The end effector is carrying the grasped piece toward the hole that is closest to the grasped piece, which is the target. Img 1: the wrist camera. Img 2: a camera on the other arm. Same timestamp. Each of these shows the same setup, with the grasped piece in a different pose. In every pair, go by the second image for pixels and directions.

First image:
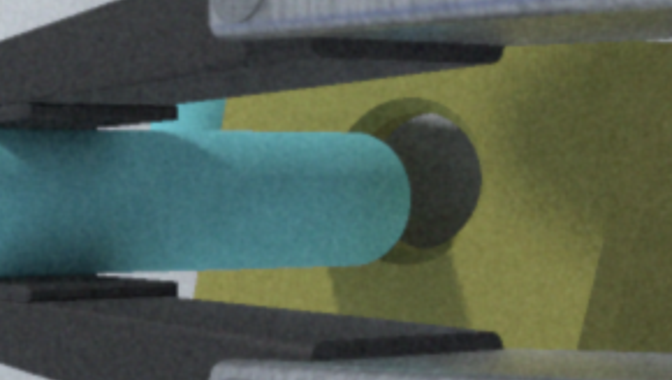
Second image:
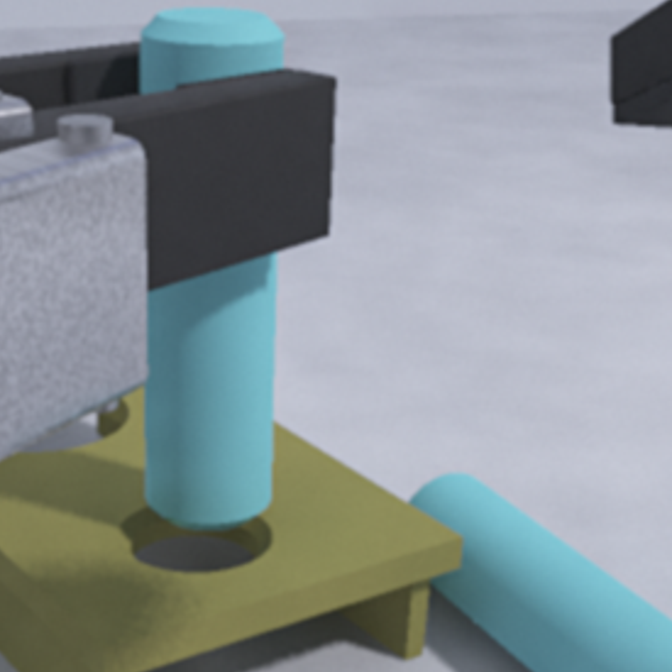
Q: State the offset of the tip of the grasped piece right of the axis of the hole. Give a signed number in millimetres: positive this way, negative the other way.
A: 1.7

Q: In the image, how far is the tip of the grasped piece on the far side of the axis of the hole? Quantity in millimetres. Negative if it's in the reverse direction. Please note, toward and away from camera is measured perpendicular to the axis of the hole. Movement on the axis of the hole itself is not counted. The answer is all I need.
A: 4.6

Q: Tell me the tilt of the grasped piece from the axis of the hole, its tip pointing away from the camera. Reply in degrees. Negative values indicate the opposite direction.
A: -1

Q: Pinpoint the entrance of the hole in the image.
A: (194, 534)

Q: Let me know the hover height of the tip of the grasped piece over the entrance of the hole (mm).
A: 1.4

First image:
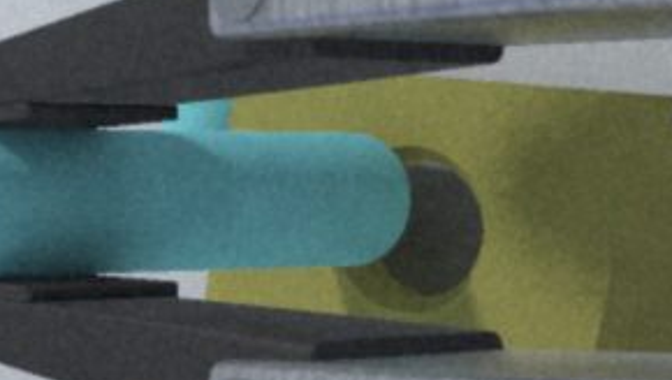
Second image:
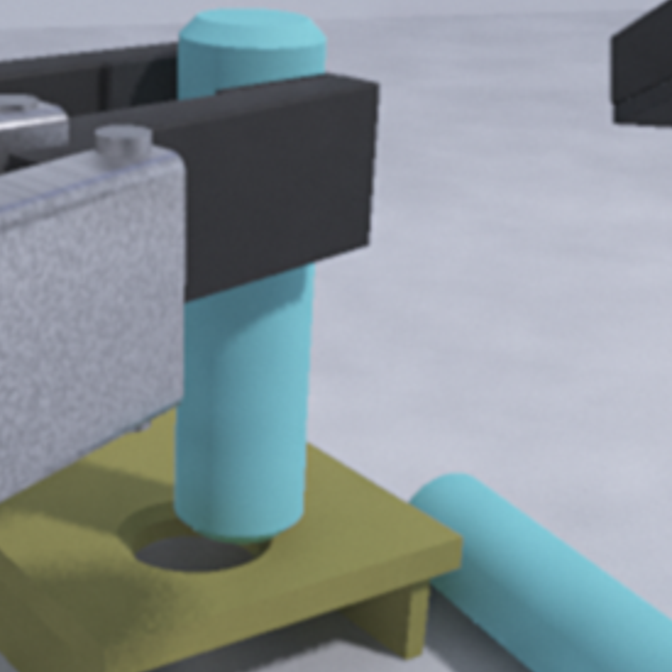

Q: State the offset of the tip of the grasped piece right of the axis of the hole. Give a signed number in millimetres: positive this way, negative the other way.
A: 5.6

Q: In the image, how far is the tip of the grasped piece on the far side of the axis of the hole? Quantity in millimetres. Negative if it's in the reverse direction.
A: 0.2

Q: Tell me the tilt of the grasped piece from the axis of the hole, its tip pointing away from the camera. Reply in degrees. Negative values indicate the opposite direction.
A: 0

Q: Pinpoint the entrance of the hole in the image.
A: (194, 534)

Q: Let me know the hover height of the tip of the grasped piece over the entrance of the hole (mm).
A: 2.1
